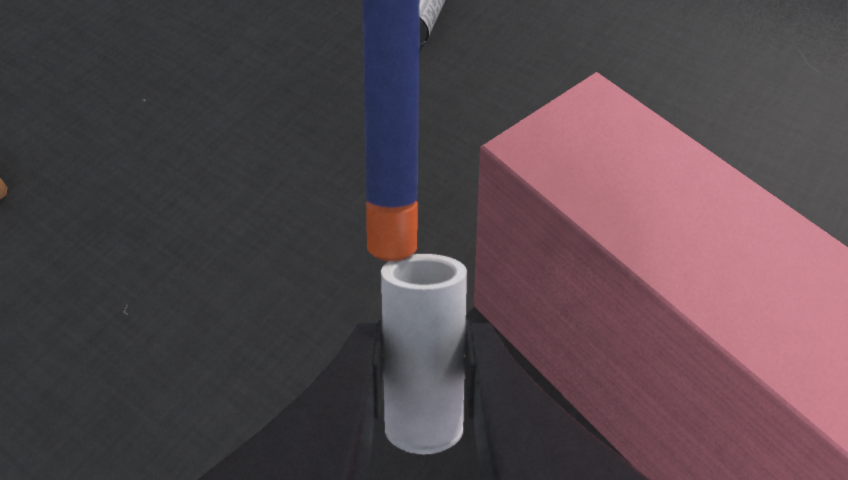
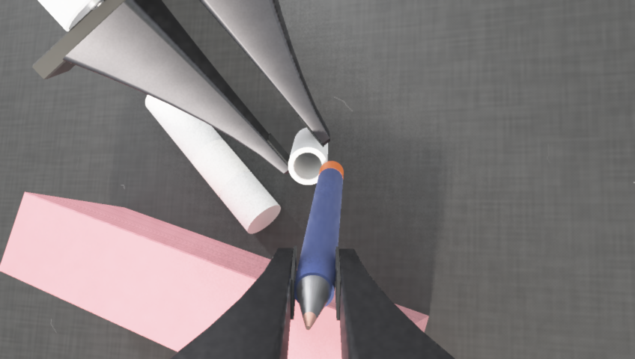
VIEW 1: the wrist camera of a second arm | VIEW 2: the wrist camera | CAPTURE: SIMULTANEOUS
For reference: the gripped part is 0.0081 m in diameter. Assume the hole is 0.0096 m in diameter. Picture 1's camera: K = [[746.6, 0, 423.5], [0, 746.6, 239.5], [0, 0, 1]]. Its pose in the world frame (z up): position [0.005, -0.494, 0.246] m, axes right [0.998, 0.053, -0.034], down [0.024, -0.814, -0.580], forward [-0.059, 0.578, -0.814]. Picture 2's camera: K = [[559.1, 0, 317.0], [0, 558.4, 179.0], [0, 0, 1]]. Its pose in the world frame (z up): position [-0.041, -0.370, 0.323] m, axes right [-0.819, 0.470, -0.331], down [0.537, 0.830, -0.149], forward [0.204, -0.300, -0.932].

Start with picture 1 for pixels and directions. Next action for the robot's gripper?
Tilt the gripped part's back end 3 deg away from the camera, pivoting on its leading end. Shift the gripped part 5.0 mm right and 6.6 mm toward the camera. Then slide it straight in.
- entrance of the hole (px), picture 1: (424, 270)
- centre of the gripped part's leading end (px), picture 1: (392, 252)
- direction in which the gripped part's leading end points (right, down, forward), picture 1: [-0.01, 0.91, 0.42]
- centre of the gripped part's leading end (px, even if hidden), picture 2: (331, 171)
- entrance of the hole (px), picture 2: (307, 166)
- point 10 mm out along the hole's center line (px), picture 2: (306, 175)
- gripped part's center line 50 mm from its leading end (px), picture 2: (323, 227)
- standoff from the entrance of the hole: 0.3 mm
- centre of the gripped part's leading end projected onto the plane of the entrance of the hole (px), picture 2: (331, 171)
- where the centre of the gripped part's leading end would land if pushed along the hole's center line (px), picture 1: (392, 254)

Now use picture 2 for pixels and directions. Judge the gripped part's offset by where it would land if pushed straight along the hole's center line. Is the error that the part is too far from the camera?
Yes
